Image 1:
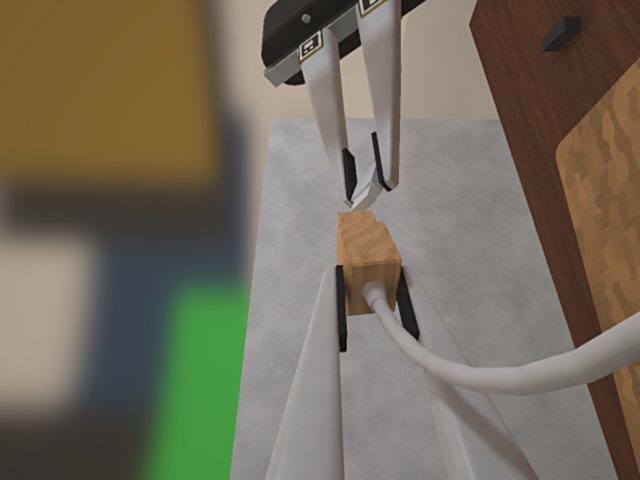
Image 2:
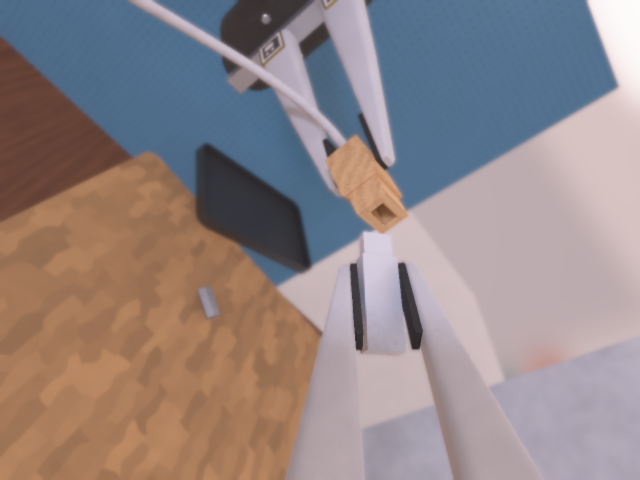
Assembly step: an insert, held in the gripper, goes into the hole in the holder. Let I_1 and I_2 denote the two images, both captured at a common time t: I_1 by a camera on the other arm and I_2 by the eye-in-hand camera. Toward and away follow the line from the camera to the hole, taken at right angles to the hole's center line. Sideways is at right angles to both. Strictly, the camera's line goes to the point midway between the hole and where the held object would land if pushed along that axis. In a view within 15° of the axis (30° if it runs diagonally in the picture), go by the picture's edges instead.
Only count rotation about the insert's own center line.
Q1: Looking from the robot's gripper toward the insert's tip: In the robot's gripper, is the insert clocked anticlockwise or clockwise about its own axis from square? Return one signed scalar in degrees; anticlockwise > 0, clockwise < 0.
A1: -18.1
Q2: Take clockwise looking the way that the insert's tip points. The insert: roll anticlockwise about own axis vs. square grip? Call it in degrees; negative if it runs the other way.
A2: -18.1
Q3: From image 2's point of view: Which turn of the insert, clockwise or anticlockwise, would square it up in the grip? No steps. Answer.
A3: Anticlockwise
